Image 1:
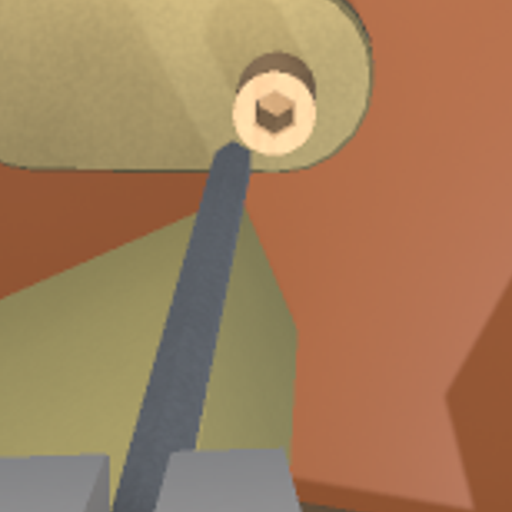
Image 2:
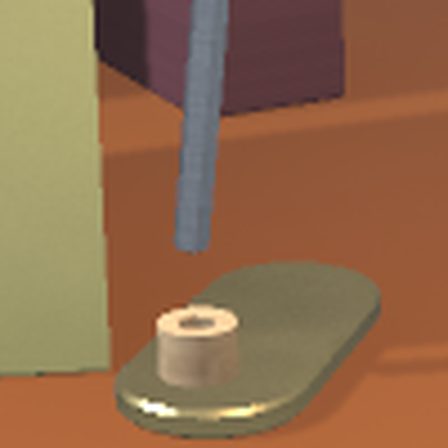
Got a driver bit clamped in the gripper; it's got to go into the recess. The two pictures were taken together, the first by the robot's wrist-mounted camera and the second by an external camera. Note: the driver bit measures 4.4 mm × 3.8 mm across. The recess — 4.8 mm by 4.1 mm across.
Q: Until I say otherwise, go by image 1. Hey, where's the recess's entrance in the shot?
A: (274, 113)

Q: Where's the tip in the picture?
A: (233, 161)

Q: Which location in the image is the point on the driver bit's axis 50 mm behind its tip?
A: (179, 381)

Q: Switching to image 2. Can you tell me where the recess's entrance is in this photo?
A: (197, 321)

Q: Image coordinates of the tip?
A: (190, 247)

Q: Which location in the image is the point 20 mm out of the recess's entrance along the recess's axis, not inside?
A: (191, 156)

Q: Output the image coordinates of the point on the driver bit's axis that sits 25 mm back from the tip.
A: (207, 41)

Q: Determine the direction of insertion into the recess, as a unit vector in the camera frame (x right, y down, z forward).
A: [0.04, 0.95, 0.31]

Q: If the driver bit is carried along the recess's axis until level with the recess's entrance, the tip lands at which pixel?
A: (192, 307)

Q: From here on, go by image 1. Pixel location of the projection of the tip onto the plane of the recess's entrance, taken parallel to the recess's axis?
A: (238, 131)

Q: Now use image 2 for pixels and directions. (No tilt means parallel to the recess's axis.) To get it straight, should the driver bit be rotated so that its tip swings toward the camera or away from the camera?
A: Toward the camera

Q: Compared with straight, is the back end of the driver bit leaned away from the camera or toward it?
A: Toward the camera

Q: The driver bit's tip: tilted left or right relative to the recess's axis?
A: left

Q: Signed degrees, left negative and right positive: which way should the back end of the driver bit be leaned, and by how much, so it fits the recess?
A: -6°

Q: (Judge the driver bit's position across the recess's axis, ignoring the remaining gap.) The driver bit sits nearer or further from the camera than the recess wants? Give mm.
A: Further, 4.5 mm.

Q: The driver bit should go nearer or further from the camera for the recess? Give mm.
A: Nearer, 4.5 mm.
